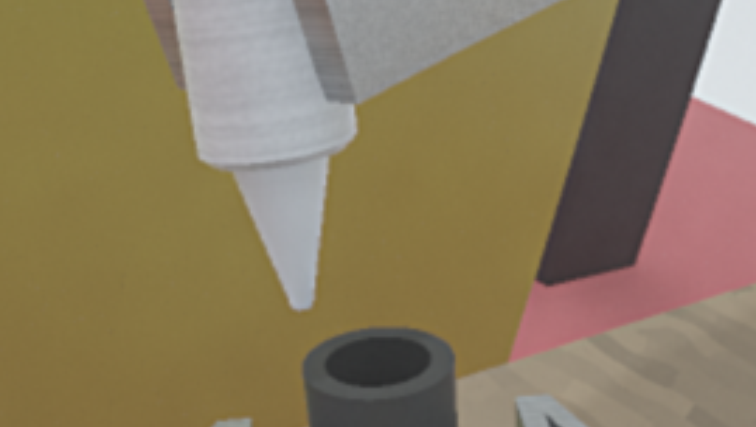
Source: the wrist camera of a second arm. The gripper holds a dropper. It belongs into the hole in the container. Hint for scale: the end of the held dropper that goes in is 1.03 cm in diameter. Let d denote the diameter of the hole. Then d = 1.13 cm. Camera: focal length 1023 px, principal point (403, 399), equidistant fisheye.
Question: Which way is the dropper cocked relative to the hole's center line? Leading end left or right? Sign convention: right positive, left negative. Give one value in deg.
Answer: 2.2
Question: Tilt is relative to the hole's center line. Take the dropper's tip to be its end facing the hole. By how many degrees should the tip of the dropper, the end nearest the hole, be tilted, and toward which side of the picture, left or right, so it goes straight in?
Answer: 2.2° to the left
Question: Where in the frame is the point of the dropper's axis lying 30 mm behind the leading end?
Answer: (259, 21)
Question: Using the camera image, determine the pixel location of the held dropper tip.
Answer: (302, 305)
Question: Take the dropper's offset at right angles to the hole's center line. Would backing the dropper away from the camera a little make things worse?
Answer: Yes
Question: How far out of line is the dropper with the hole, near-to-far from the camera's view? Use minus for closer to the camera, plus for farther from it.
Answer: +3 mm
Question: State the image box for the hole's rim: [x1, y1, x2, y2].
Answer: [324, 336, 431, 387]
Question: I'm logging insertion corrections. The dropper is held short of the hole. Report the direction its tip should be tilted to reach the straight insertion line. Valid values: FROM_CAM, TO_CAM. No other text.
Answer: FROM_CAM
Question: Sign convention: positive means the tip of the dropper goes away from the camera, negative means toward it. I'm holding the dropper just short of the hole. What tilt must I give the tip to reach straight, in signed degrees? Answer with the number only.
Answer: 2.1
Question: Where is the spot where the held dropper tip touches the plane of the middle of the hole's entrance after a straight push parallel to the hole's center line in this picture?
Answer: (308, 352)
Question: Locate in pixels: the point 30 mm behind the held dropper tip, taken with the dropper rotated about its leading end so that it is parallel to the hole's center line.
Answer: (271, 21)
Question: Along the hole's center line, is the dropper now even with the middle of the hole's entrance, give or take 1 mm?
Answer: no
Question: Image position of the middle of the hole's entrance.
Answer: (378, 360)
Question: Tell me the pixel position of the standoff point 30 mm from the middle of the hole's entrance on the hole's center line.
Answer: (354, 77)
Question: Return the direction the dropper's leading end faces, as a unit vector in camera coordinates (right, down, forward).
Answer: [0.10, 0.88, 0.47]
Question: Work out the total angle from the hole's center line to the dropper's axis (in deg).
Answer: 3.0°
